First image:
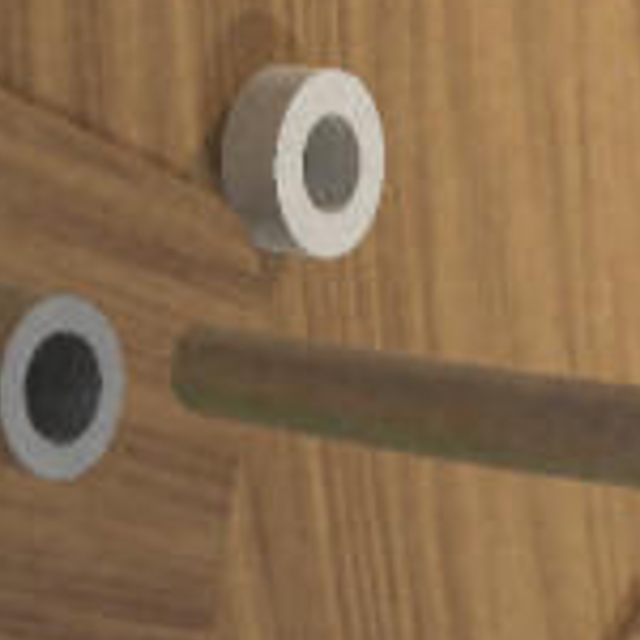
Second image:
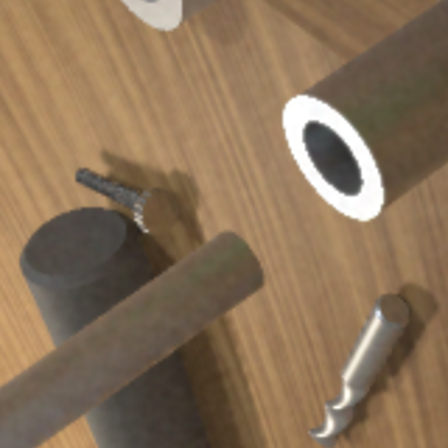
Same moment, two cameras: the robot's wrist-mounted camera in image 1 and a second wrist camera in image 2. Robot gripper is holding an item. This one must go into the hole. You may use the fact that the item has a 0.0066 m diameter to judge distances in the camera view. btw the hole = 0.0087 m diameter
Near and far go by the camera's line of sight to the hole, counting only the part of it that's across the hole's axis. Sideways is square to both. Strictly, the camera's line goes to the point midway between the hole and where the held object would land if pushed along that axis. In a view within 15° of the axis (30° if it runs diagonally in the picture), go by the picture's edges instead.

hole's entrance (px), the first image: (63, 387)
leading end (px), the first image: (200, 368)
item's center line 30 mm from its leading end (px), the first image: (569, 428)
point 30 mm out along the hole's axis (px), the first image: (389, 454)
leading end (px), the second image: (242, 259)
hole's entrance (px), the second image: (332, 158)
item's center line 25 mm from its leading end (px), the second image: (43, 399)
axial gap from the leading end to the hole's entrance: 14.0 mm
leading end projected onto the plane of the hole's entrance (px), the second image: (341, 189)
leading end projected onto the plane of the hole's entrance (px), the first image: (59, 339)

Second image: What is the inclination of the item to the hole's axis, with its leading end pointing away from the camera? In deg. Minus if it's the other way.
0.0

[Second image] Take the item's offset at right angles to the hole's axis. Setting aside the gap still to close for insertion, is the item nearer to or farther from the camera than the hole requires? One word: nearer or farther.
farther

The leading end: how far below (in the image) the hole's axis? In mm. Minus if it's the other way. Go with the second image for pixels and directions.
3.0

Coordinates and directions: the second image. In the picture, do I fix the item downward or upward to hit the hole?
Fix it upward in the picture.
